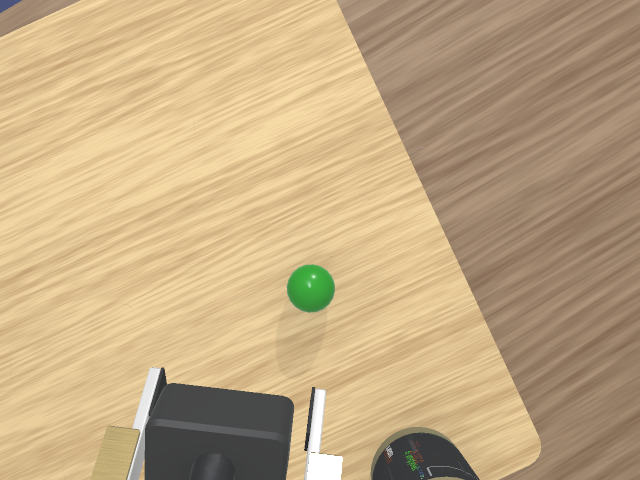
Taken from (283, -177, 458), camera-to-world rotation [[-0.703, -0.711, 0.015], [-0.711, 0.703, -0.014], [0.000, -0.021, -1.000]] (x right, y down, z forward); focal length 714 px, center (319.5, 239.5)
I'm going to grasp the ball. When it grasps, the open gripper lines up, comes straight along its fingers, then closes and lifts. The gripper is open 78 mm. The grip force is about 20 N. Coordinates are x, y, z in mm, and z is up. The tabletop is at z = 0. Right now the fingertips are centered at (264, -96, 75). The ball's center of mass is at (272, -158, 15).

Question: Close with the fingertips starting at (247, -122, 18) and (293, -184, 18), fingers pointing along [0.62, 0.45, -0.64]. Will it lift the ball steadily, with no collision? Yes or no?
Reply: Yes
